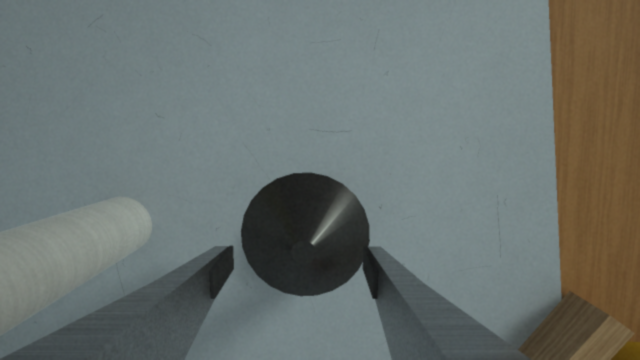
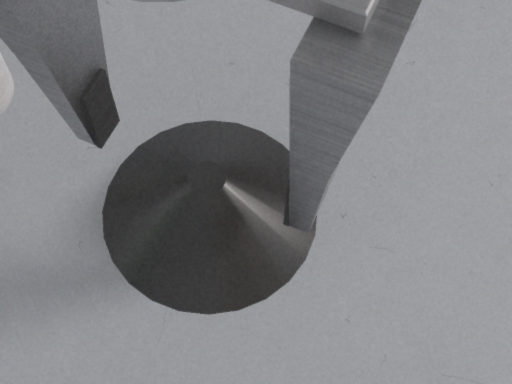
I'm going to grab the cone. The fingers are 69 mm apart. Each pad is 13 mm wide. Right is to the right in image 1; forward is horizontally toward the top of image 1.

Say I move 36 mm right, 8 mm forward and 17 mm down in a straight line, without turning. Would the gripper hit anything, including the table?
Yes.
